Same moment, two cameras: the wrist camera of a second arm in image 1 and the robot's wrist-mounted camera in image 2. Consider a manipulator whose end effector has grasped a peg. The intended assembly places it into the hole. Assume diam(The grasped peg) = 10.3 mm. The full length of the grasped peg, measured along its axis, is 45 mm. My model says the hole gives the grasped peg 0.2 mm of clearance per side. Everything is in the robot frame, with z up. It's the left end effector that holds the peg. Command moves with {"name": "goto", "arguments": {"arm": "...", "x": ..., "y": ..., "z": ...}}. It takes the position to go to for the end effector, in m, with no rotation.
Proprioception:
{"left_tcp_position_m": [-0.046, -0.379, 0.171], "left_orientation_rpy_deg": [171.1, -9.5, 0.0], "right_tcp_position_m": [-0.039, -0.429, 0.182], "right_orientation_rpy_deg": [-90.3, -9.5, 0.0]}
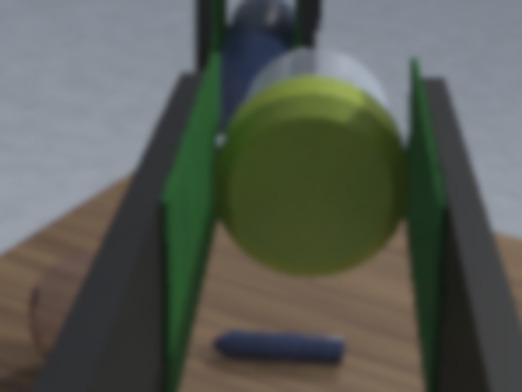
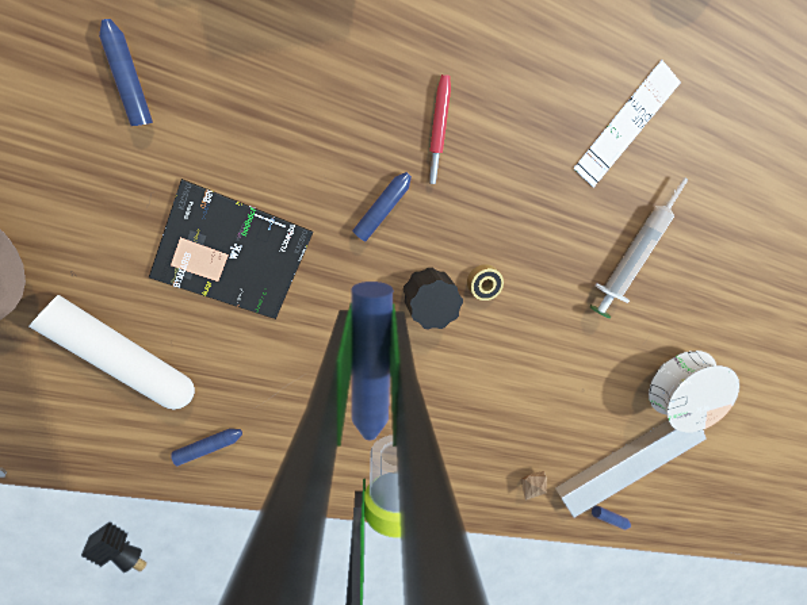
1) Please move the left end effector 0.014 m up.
{"name": "goto", "arguments": {"arm": "left", "x": -0.046, "y": -0.379, "z": 0.185}}
